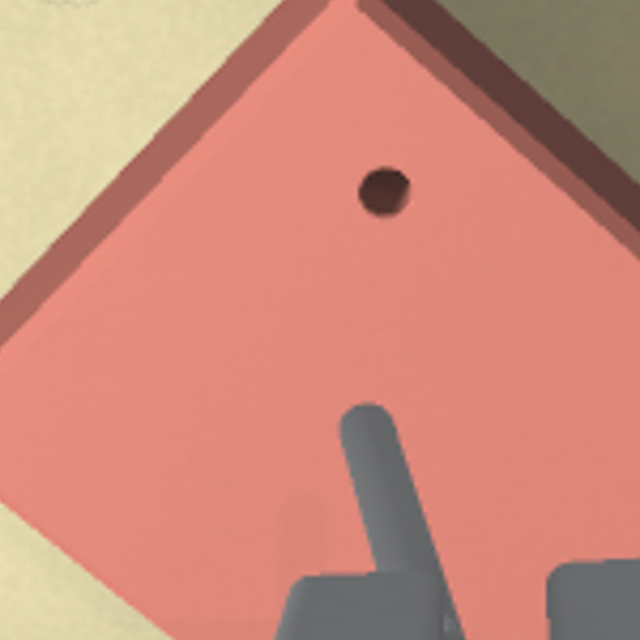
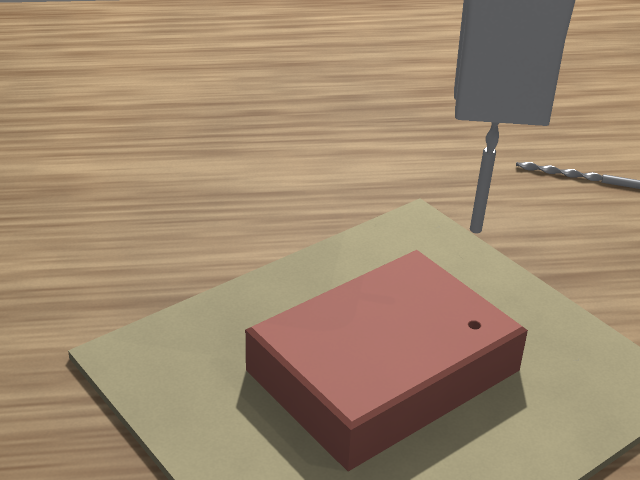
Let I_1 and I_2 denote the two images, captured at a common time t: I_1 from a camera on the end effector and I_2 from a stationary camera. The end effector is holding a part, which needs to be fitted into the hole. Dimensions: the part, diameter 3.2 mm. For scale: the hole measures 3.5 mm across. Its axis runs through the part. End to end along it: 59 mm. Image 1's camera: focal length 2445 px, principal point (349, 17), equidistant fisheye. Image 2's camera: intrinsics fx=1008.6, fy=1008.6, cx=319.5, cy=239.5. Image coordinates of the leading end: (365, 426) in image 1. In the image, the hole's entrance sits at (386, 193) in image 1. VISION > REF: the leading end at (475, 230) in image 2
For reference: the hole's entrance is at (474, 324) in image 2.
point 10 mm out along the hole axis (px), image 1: (389, 243)
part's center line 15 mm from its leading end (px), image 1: (400, 542)
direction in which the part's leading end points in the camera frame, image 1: [-0.11, -0.24, 0.96]
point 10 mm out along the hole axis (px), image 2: (479, 297)
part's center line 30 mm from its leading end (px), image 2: (492, 138)
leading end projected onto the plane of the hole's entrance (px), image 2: (462, 319)
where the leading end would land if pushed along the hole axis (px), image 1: (360, 241)
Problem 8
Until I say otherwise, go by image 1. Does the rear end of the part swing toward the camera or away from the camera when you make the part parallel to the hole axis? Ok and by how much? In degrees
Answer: away, 1 degree
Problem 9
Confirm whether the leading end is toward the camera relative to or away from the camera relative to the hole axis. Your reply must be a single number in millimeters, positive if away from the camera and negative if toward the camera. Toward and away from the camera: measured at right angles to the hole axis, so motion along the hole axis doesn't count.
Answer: 3.4
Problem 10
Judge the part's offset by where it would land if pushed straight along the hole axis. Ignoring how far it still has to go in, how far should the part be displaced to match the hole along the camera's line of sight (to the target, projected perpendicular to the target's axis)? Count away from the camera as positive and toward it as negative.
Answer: -3.4 mm
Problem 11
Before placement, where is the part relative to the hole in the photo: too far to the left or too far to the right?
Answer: It's too far to the left.
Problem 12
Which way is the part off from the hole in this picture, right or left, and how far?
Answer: Left, 2.0 mm
